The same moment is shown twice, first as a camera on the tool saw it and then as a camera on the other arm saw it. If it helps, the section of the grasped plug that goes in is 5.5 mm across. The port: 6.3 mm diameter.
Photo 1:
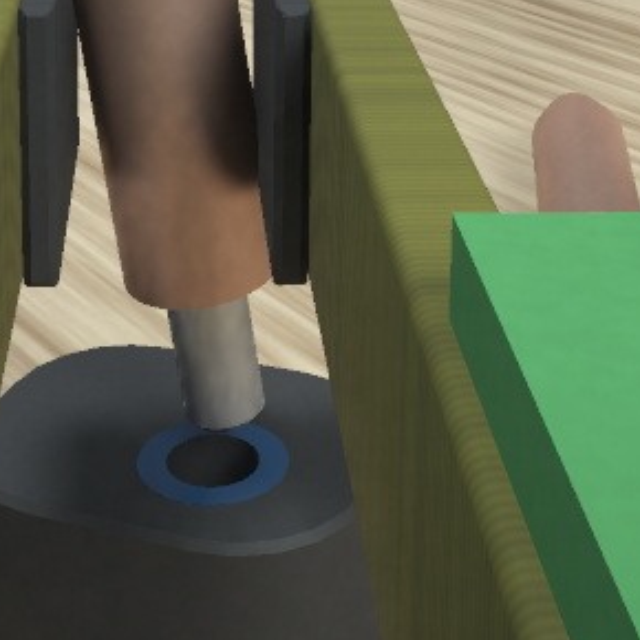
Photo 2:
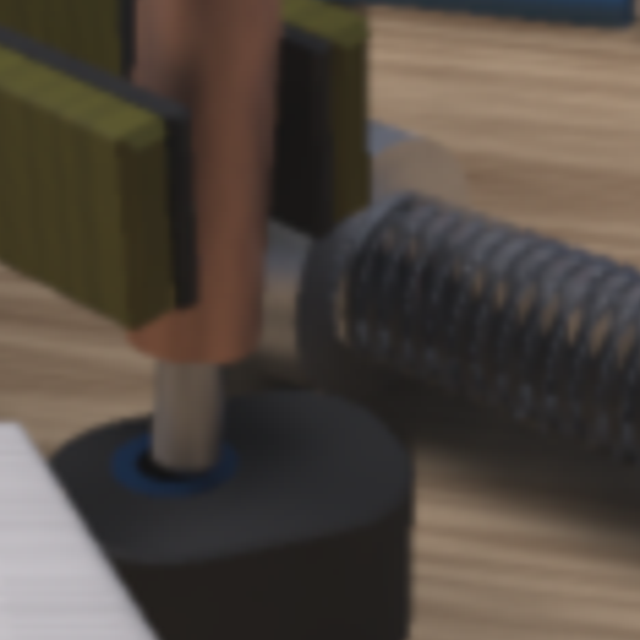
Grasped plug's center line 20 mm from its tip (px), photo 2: (198, 228)
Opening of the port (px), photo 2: (174, 463)
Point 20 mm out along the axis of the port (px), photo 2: (167, 241)
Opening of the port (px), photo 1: (212, 460)
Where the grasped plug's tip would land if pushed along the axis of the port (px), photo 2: (186, 480)
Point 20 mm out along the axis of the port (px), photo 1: (200, 178)
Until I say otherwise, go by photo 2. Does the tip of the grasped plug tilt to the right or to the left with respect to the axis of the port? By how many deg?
Left, 4 degrees
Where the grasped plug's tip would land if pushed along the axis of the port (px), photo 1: (227, 437)
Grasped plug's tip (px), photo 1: (226, 416)
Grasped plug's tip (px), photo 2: (186, 463)
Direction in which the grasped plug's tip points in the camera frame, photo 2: [-0.01, 0.86, 0.51]
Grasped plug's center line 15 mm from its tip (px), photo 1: (192, 214)
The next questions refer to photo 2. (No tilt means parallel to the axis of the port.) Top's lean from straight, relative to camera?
5° away from the camera.
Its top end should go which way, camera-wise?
Toward the camera.
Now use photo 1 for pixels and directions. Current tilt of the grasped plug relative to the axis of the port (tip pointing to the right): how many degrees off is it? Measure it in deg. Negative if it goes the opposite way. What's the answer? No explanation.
7
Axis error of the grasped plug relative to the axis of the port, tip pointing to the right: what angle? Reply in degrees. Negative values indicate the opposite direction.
7
